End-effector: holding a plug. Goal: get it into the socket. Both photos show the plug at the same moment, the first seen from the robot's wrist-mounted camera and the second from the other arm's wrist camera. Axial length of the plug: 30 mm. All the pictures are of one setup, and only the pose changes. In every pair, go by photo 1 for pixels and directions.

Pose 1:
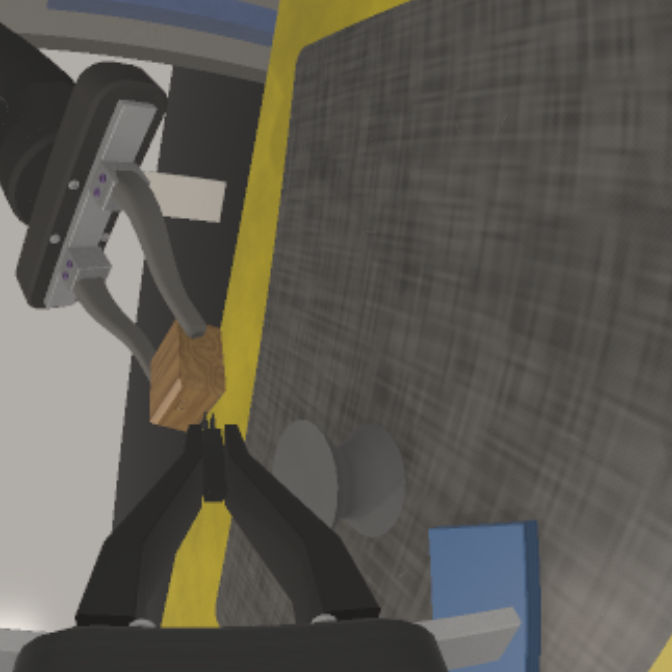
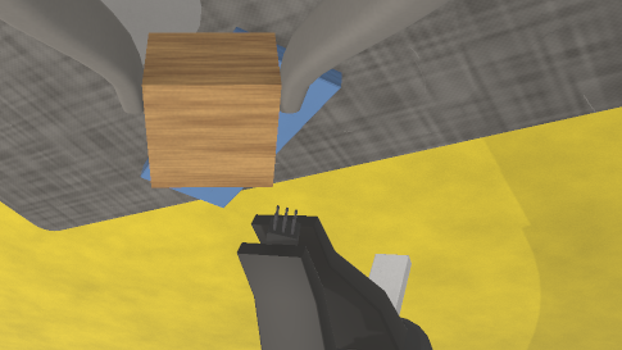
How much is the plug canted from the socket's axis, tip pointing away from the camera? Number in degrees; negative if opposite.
-1.3
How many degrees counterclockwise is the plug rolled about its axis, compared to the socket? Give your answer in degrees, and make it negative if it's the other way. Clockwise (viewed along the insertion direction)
16.2
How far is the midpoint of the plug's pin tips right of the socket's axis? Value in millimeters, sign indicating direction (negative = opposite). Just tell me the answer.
9
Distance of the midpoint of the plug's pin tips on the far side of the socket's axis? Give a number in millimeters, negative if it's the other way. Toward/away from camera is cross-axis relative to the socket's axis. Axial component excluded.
-15
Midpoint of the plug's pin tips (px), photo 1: [207, 417]

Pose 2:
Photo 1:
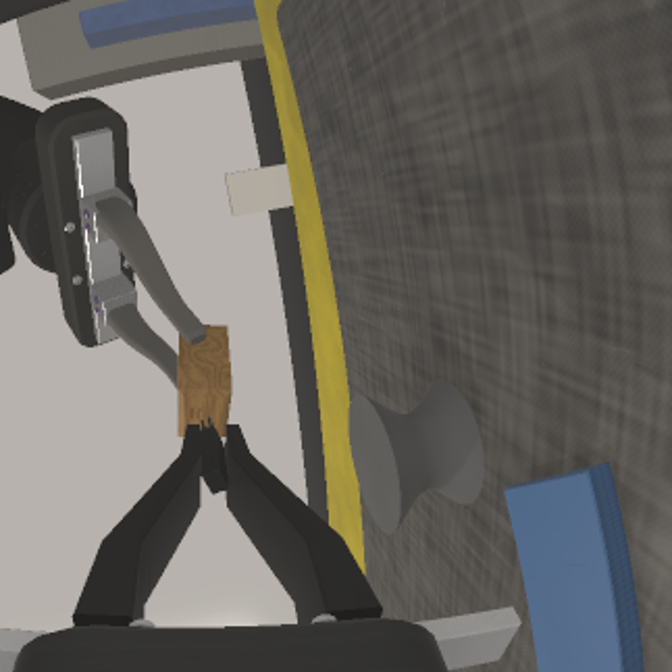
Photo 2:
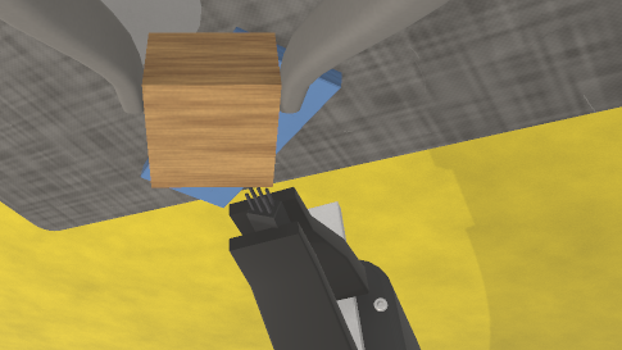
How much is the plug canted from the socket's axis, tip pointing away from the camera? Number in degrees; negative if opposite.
18.8
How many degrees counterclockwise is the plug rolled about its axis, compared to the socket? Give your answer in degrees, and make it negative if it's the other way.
25.6
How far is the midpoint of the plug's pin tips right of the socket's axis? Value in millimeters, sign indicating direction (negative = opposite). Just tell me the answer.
5
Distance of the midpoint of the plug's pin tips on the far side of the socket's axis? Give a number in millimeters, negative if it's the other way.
-9
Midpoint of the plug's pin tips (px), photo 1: [208, 425]

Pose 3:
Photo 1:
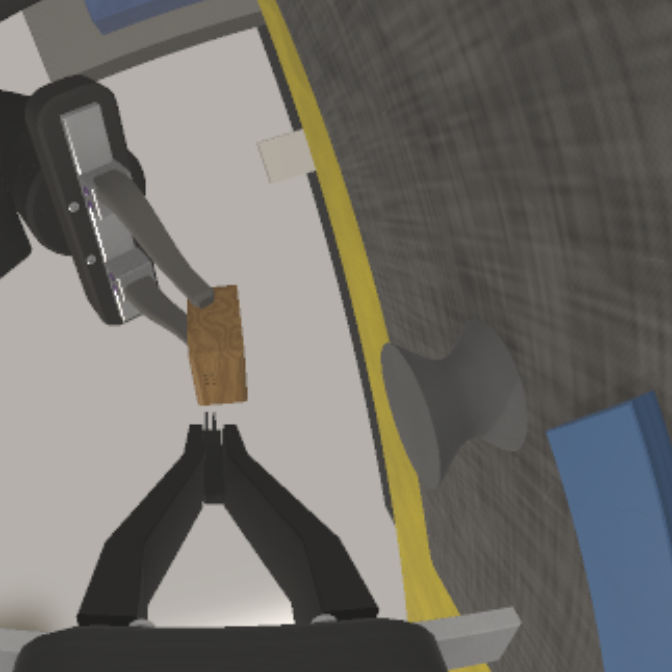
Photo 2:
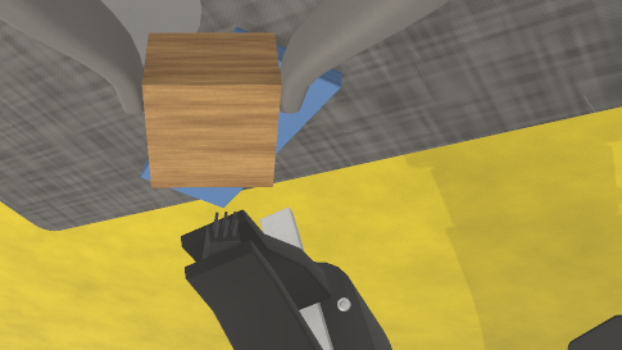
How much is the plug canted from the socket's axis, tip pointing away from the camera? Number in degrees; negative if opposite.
-5.9
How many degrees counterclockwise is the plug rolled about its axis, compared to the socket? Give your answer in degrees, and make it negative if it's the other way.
-7.7
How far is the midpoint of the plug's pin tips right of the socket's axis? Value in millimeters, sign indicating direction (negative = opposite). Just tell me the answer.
-1
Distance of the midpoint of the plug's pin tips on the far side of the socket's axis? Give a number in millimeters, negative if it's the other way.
-1
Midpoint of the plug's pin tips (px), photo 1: [209, 415]

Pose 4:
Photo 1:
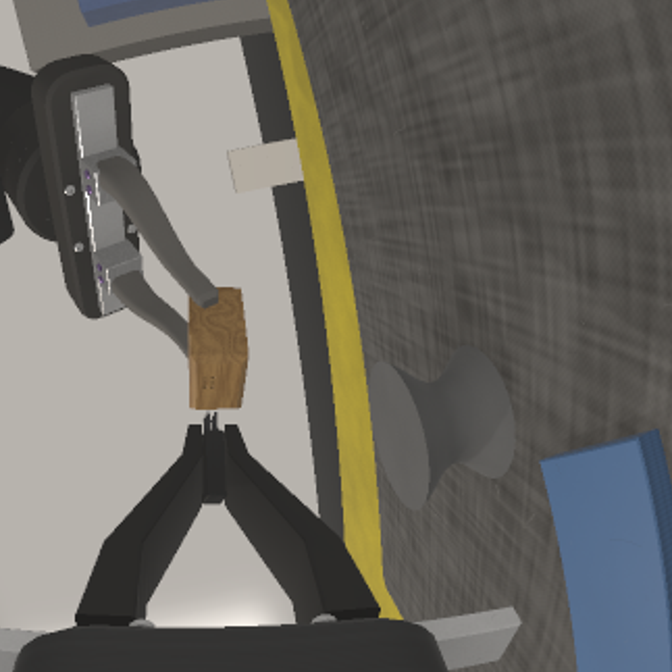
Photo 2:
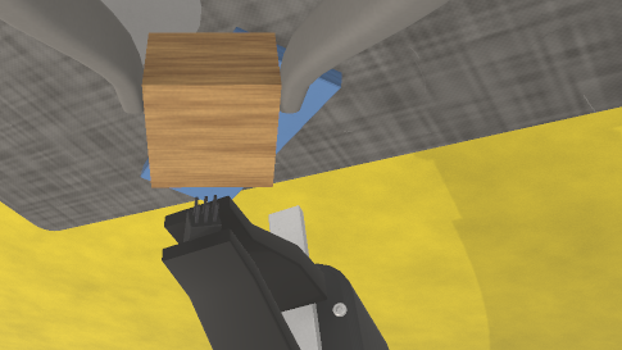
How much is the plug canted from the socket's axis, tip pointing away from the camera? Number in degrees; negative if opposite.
-6.1
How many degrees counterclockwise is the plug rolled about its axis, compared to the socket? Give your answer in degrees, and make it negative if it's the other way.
-11.0
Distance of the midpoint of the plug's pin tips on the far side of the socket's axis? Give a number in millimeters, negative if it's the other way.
4
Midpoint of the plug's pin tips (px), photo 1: [210, 415]
